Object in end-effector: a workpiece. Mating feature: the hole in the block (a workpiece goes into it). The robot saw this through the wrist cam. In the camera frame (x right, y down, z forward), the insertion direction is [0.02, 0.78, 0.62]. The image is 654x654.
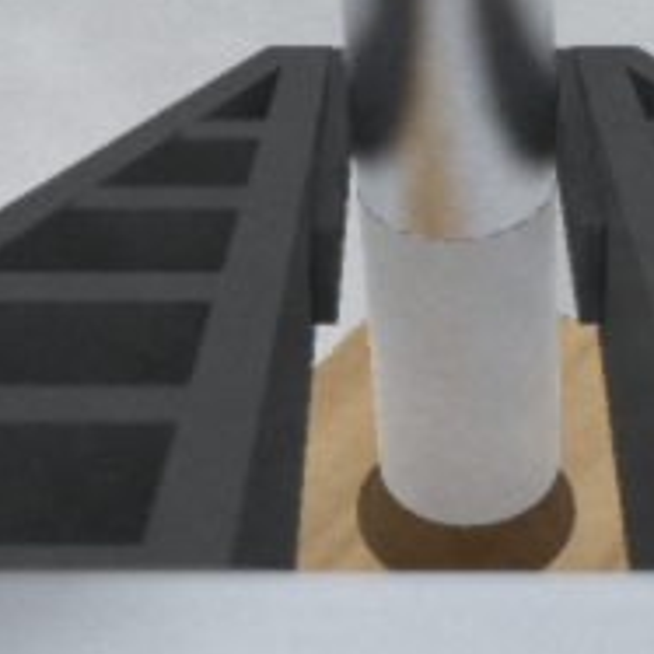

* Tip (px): [469, 461]
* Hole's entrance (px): [466, 508]
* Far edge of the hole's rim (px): [465, 428]
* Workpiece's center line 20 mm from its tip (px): [457, 201]
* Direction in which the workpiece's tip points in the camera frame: [0.05, 0.78, 0.62]

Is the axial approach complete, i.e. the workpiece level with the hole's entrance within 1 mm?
Yes
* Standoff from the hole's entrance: 0.7 mm
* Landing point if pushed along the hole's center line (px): [470, 469]

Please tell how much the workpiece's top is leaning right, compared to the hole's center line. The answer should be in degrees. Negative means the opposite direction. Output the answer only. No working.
-1.6

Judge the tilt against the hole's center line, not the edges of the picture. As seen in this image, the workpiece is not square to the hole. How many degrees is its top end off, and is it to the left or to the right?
1.6 degrees, to the left

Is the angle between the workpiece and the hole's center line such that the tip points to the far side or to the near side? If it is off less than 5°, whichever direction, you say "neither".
neither

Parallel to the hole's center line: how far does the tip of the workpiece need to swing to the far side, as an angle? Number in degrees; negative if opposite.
-0.1

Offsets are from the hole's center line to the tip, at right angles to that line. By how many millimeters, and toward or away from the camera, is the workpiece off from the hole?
3.0 mm away from the camera.

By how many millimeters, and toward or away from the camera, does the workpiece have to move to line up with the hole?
3.0 mm toward the camera.
